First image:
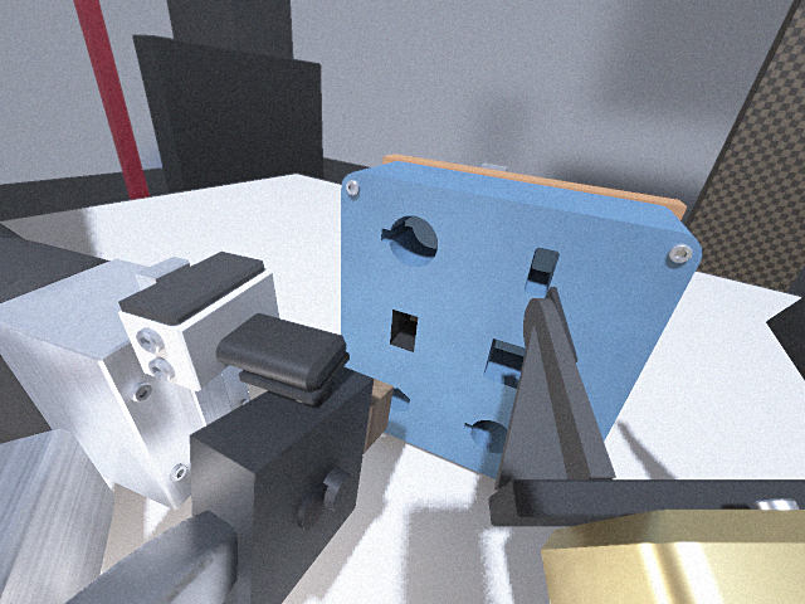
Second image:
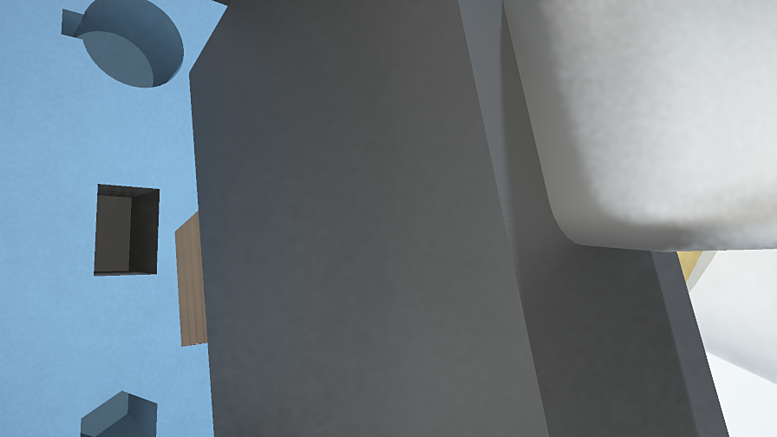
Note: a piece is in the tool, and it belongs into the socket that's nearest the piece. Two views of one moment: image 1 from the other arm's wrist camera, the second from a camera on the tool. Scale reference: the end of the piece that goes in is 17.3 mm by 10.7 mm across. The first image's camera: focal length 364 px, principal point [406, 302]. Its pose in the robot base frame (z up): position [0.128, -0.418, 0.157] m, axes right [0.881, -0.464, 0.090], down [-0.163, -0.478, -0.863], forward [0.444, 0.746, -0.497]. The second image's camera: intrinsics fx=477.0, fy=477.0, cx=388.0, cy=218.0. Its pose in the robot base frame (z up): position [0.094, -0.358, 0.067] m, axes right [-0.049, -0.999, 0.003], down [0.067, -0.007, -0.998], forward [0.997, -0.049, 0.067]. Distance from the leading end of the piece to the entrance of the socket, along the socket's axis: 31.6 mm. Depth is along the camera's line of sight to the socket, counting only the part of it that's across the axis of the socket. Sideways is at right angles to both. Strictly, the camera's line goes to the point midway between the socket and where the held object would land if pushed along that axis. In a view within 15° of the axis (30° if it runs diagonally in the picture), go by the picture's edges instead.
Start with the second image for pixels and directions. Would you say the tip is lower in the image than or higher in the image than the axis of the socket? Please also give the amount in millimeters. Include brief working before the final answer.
Tip at [212, 286], socket at [128, 230]
Gap along the axis ≈ 31.6 mm
Pushed straight in, it lands at [153, 277]
Its miss has a component of 46.8 px down in the image
Scale that way ≈ 4.91 px/mm
Offset = 46.8 / 4.91 = 9.5 mm
=> 9.5 mm lower
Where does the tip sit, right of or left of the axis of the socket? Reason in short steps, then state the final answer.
Tip at [212, 286], socket at [128, 230]
Gap along the axis ≈ 31.6 mm
Pushed straight in, it lands at [153, 277]
Its miss has a component of 26.5 px right
Scale that way ≈ 5.34 px/mm
Offset = 26.5 / 5.34 = 5.0 mm
=> right
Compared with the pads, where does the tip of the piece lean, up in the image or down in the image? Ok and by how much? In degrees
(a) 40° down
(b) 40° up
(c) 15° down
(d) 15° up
c
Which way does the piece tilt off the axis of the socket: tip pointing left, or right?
right
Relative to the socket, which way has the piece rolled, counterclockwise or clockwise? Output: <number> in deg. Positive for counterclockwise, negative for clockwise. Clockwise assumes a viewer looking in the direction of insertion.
1
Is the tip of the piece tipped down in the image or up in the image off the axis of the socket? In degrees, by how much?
12° down
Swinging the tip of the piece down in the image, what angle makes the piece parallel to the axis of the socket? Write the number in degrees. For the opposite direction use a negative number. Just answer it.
-12
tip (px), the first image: [378, 401]
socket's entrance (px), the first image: [403, 331]
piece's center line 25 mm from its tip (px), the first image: [336, 440]
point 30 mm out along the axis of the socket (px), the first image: [368, 373]
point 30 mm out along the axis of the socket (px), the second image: [177, 224]
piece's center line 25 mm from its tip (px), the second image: [280, 253]
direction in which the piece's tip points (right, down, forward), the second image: [-0.60, 0.26, 0.76]
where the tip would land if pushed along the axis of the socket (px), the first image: [412, 353]
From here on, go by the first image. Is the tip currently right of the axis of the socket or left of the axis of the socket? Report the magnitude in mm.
8.5 mm right
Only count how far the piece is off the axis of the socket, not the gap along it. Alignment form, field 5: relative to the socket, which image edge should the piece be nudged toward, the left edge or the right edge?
Left edge
